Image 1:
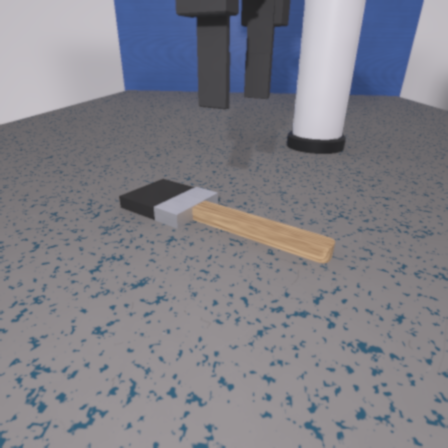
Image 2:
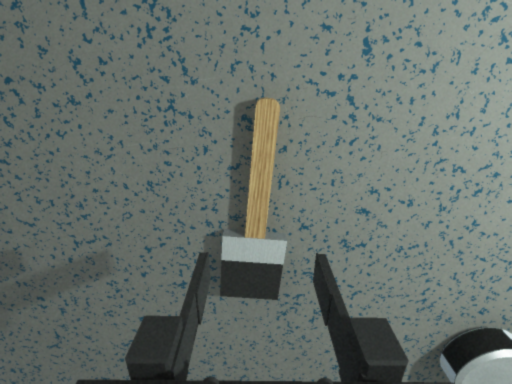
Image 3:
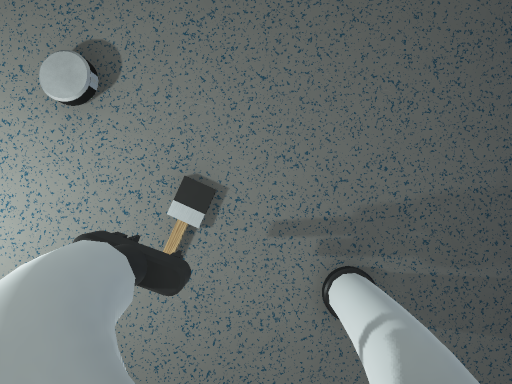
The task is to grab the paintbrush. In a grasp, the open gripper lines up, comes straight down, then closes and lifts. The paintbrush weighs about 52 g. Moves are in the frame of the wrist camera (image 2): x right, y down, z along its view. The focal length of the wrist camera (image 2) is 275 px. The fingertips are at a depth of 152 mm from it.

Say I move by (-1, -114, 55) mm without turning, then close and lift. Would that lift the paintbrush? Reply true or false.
true

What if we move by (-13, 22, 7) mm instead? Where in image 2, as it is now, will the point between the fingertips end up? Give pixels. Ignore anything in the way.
(239, 301)

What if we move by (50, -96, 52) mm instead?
(327, 118)

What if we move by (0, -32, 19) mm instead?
(261, 206)

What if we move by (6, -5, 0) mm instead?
(272, 257)
